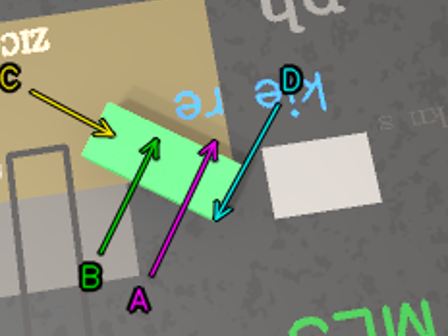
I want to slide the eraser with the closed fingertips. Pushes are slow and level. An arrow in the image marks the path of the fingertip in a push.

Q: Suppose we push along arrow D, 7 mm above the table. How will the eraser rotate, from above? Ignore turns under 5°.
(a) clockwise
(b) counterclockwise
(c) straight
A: a
